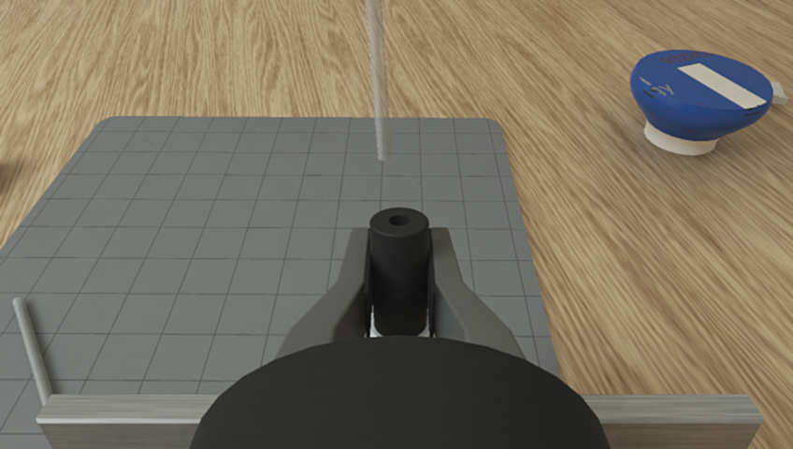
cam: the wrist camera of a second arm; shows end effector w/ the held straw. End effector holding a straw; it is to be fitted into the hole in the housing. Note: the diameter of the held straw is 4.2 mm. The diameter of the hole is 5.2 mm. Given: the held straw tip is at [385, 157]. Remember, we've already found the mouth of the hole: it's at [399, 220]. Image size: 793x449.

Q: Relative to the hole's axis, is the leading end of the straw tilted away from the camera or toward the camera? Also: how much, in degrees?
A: Toward, 4 degrees
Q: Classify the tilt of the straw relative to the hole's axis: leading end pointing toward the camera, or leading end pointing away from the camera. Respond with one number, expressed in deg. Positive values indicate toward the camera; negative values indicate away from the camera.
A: 4
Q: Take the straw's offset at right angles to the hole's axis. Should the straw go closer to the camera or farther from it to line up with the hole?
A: Closer
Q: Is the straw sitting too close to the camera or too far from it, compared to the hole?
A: Too far
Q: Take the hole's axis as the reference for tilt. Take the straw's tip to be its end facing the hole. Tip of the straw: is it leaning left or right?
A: Right.
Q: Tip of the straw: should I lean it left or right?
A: Left.
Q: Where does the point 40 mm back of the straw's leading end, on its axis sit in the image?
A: [374, 10]
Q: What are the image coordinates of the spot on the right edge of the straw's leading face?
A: [392, 157]
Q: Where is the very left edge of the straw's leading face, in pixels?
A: [378, 158]
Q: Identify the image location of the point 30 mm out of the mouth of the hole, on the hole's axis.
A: [397, 96]
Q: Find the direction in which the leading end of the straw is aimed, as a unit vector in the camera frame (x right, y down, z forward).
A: [0.06, 0.90, 0.44]
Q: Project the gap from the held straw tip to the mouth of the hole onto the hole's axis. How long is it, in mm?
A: 2 mm
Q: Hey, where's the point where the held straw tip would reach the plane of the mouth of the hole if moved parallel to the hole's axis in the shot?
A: [385, 164]
